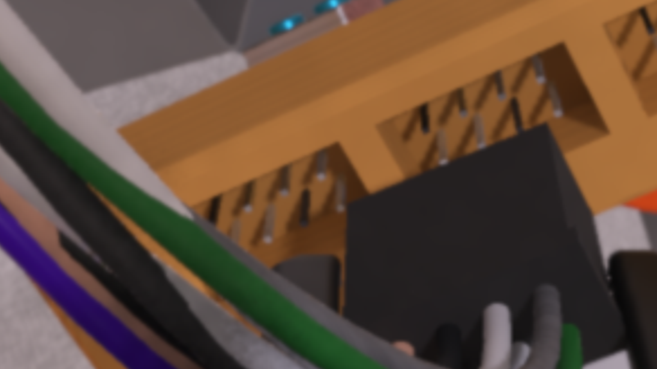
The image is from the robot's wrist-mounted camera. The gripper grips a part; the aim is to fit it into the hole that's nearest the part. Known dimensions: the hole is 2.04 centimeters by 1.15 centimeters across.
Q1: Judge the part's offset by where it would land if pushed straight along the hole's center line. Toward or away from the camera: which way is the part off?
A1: Away from the camera
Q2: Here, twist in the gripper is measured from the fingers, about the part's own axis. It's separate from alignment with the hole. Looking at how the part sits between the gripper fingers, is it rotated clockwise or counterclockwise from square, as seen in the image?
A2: Counterclockwise
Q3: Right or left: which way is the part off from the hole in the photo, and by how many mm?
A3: Left, 3.1 mm
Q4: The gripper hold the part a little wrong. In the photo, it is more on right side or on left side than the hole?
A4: Left side
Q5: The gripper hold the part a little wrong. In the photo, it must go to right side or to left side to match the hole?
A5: Right side
